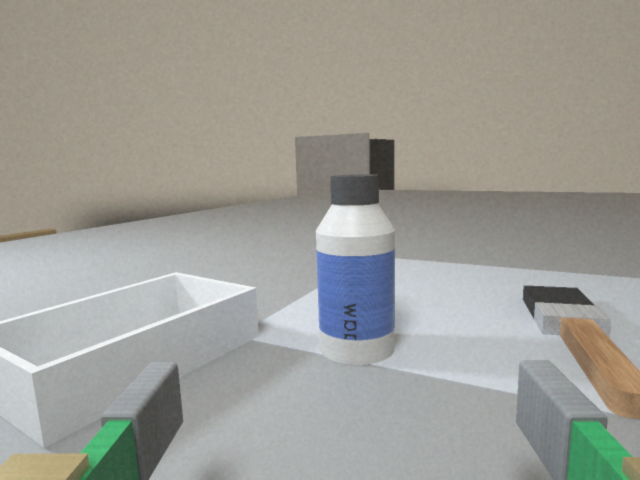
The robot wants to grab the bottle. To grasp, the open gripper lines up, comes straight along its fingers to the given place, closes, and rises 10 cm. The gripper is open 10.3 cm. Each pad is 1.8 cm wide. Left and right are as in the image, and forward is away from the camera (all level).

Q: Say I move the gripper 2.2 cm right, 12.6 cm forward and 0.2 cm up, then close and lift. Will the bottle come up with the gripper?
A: Yes.

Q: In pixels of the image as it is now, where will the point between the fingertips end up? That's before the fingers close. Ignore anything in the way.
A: (369, 275)

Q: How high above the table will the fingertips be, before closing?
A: 4.8 cm
